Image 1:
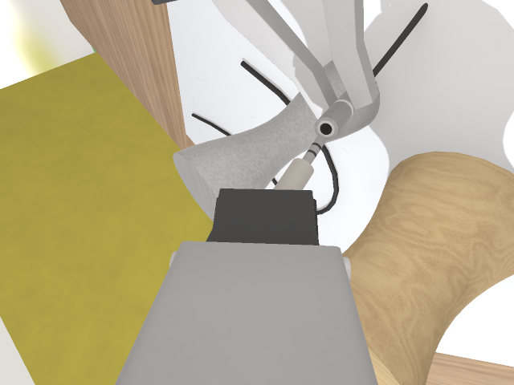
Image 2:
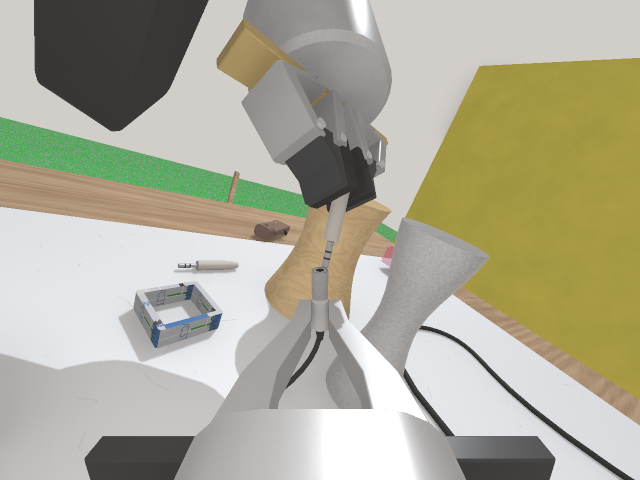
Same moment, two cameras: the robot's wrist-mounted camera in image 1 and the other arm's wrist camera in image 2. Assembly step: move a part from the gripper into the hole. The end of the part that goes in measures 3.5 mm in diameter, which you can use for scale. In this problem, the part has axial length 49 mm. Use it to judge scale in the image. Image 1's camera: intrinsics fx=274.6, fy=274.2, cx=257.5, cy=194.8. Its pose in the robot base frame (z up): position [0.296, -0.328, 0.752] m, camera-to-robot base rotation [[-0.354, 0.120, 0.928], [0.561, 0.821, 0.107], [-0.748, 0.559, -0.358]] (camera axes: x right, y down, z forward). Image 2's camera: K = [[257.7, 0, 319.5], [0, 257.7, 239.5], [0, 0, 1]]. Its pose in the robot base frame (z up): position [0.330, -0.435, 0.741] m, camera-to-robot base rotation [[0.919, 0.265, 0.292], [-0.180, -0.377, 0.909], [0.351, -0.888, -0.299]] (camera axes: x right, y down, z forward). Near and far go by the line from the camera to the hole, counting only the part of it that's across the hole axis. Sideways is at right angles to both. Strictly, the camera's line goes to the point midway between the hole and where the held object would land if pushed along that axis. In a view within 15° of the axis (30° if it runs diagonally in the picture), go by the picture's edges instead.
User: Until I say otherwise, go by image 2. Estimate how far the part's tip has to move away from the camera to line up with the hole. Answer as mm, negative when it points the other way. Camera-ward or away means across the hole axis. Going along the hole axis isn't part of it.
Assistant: -2.5
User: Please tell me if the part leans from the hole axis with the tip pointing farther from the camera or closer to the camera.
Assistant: closer
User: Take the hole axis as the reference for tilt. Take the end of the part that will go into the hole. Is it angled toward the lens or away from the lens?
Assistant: Toward the lens
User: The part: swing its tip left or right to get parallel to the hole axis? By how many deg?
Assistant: right, 12°
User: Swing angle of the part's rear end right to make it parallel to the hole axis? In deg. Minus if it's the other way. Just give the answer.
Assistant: -12
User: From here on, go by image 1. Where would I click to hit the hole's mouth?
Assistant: [325, 129]
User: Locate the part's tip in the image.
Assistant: [321, 138]
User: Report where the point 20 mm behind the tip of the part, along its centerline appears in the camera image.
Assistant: [294, 180]
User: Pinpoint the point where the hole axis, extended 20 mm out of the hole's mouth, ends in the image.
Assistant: [301, 157]
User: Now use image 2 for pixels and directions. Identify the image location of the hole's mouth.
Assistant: [319, 270]
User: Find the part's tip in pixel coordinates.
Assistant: [324, 267]
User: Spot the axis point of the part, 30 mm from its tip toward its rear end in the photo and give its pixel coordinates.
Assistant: [337, 209]
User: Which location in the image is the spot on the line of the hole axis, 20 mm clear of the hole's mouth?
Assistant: [319, 231]
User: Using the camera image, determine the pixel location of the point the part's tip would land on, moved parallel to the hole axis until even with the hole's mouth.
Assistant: [324, 268]
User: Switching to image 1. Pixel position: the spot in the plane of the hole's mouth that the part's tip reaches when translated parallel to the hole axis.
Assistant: [322, 137]
